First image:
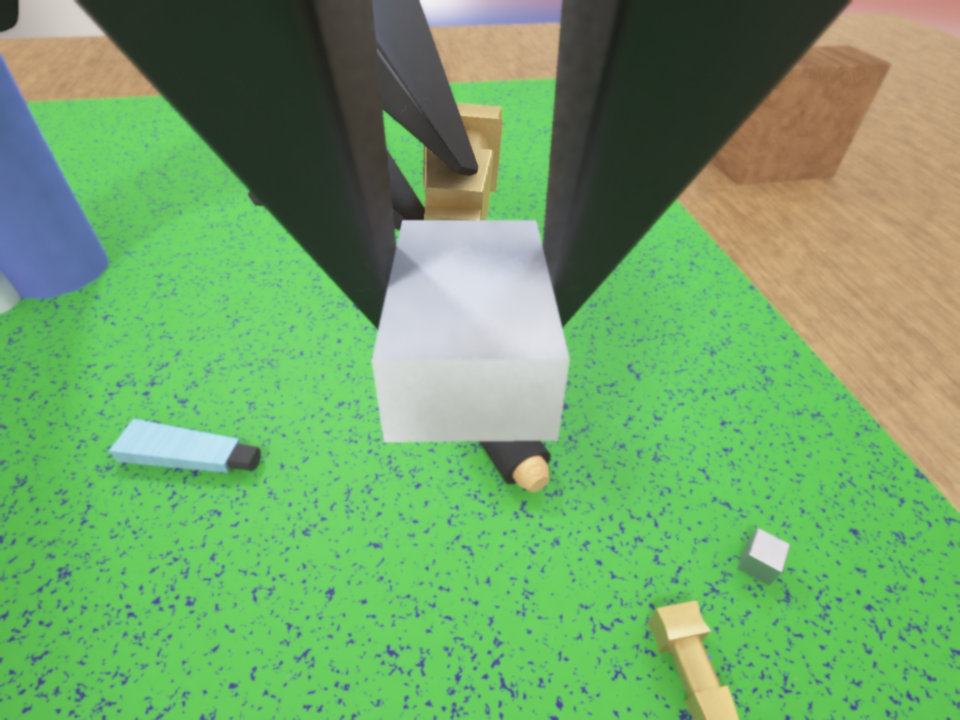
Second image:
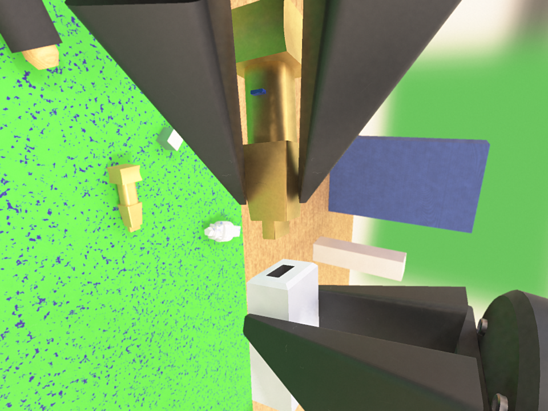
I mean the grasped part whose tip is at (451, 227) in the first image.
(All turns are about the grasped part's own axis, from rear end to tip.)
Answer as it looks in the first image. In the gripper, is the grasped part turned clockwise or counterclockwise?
Counterclockwise
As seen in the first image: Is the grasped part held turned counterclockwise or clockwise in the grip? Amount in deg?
25 degrees counterclockwise
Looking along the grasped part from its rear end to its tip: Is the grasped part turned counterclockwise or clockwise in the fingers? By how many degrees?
25 degrees clockwise
